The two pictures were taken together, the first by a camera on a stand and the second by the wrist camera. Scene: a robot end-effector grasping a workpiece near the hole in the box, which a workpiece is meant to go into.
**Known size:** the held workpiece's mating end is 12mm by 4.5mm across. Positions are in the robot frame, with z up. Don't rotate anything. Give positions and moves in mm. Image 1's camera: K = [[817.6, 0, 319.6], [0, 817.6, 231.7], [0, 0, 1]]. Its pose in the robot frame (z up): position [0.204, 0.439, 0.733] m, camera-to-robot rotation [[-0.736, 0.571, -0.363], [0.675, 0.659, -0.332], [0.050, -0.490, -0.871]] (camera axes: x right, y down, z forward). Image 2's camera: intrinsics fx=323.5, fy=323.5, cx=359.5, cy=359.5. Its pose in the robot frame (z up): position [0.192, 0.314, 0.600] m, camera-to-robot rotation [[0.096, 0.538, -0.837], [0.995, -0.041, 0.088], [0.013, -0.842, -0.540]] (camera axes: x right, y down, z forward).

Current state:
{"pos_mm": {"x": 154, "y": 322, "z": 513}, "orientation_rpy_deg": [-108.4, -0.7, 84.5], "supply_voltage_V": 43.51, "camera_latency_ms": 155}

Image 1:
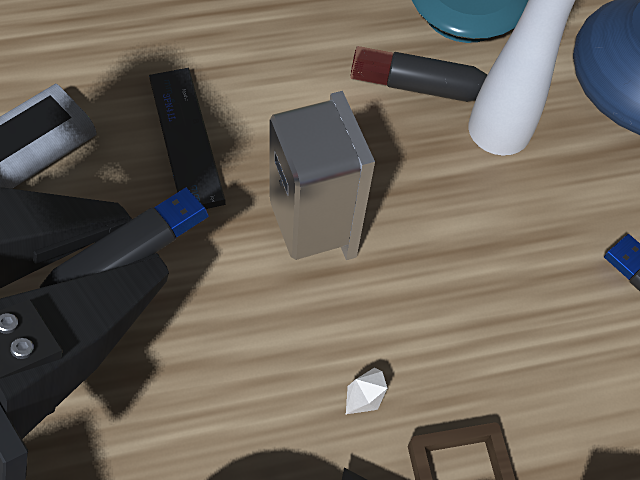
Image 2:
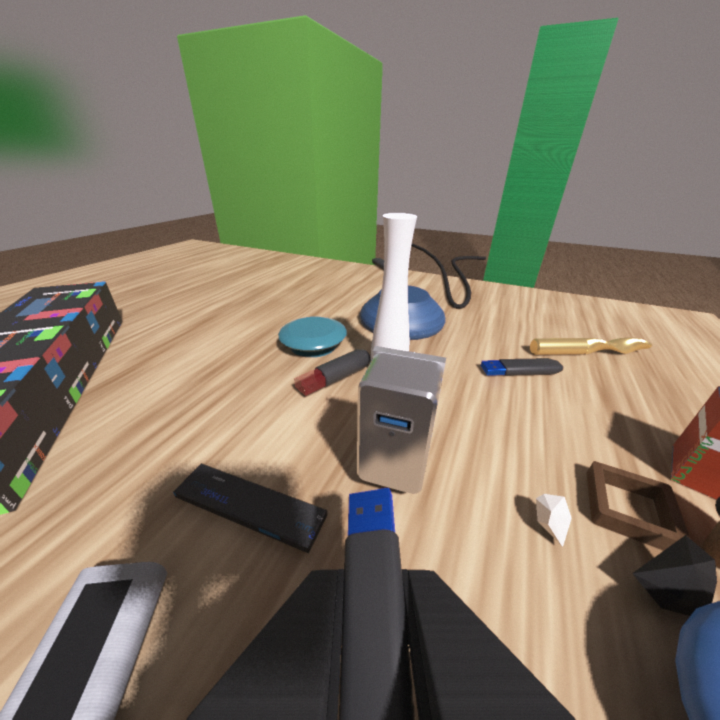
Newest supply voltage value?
43.51 V
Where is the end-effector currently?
{"x": 154, "y": 322, "z": 513}
